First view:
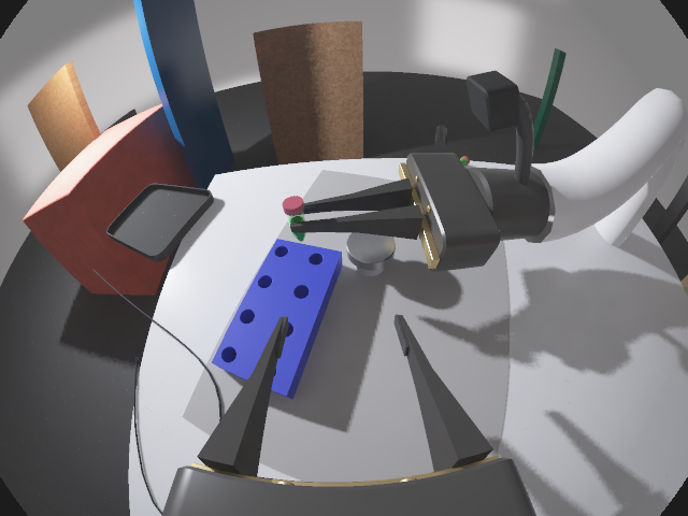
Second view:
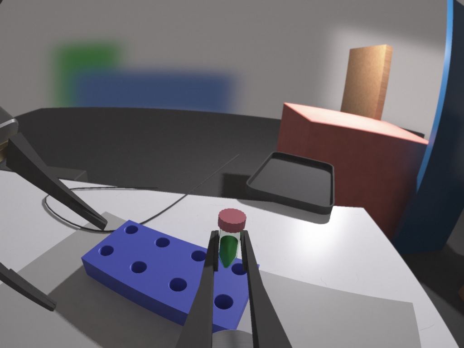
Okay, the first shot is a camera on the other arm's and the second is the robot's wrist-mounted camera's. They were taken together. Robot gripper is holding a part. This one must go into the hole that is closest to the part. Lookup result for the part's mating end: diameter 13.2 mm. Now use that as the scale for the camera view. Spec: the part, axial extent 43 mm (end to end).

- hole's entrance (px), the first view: (316, 258)
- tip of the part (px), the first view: (301, 240)
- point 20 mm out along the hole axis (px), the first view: (313, 245)
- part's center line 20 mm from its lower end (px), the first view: (297, 224)
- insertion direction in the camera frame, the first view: [0.04, 0.61, 0.79]
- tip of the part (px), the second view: (225, 267)
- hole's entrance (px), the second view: (223, 301)
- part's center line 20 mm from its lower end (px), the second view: (228, 245)
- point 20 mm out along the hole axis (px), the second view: (225, 285)
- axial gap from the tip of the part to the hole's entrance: 28 mm
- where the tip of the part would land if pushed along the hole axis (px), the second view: (222, 292)
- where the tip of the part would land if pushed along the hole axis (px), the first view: (306, 260)
